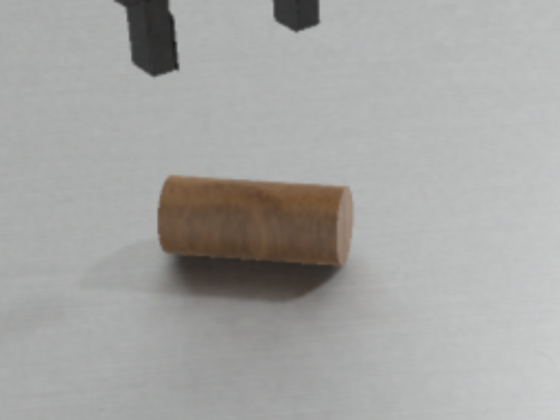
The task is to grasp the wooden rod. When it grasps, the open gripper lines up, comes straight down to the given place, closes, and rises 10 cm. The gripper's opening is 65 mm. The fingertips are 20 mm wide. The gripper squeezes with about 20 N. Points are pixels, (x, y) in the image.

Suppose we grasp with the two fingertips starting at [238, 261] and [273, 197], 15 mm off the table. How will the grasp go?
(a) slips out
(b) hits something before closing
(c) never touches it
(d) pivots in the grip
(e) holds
e
